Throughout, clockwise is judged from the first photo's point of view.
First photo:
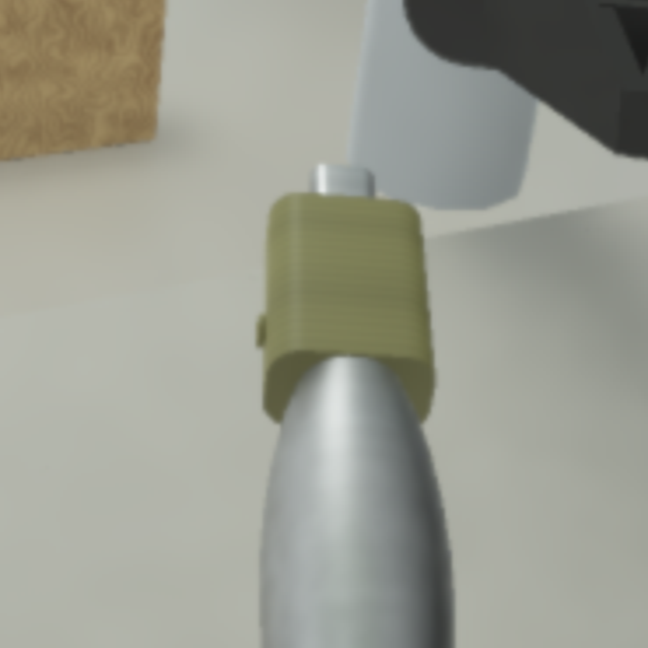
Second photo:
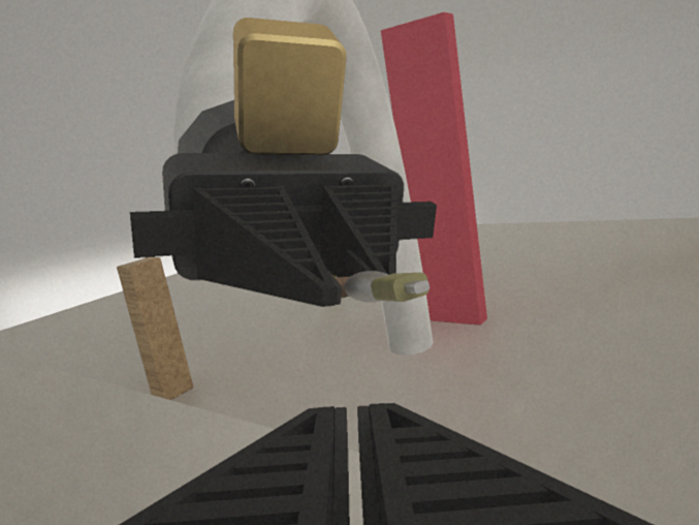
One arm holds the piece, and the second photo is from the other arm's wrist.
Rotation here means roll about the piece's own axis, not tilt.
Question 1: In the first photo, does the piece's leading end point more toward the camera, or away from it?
away

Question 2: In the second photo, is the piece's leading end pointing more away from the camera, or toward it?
toward

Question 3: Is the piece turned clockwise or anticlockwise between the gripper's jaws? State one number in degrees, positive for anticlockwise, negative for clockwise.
-9

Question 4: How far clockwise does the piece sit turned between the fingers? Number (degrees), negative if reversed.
9
